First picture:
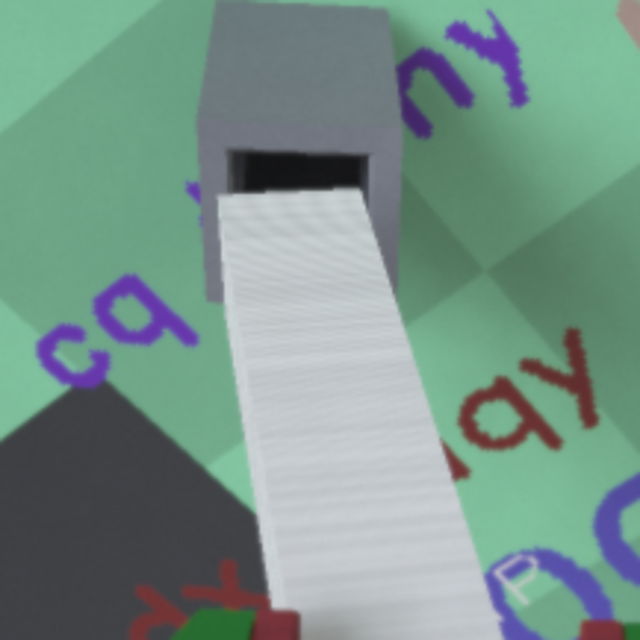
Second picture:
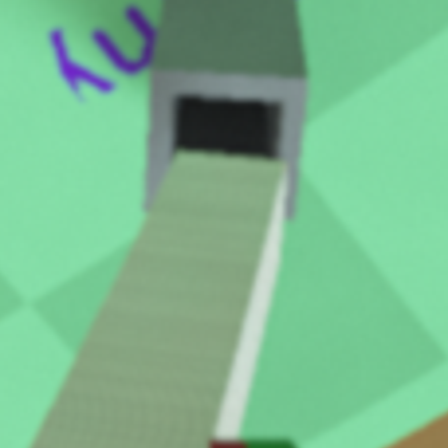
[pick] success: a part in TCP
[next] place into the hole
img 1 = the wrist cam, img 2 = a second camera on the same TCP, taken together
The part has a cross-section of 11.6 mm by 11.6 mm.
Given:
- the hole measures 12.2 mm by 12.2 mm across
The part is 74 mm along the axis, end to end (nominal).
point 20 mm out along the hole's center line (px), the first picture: (299, 325)
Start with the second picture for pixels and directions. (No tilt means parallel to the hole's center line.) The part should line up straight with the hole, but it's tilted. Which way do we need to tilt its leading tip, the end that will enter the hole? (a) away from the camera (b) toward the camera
b
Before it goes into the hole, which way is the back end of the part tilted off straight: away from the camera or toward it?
The back end is tilted 4° toward the camera.
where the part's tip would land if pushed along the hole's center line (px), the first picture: (292, 197)
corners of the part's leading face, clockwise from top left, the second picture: (178, 150), (286, 160), (278, 259), (173, 248)
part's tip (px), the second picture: (229, 205)
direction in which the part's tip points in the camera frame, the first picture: [-0.24, -0.65, 0.72]
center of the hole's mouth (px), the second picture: (224, 147)
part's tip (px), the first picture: (290, 251)
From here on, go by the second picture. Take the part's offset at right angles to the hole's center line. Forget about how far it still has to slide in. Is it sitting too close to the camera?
No
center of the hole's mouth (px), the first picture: (301, 218)
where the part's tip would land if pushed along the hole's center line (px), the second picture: (229, 163)
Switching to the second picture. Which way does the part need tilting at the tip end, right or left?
Left
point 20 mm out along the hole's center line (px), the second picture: (221, 228)
